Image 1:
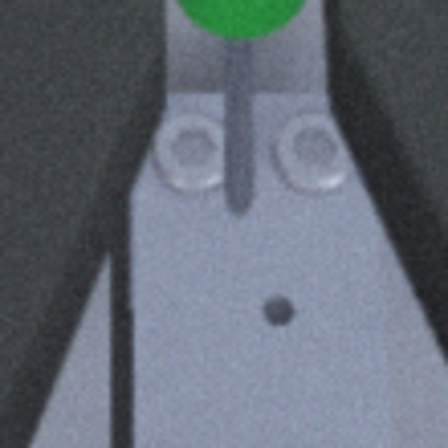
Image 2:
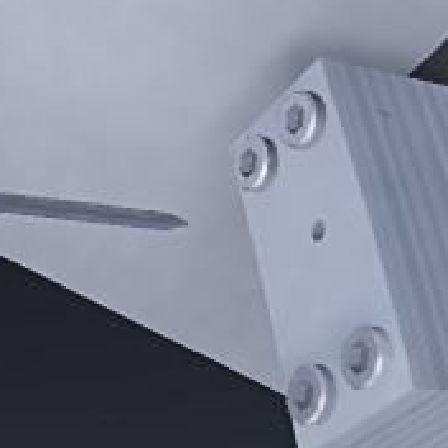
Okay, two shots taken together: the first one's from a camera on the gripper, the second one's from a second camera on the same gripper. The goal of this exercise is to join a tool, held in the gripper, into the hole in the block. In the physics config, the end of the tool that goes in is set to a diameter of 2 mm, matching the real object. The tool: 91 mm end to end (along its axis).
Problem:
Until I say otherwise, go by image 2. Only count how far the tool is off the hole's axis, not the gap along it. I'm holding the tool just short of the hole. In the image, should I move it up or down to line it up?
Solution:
up

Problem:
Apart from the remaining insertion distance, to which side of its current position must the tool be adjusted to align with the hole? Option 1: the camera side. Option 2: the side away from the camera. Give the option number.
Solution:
1

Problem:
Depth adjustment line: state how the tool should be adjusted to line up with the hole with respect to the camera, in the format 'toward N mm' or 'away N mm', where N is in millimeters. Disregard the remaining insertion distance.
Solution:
toward 3 mm
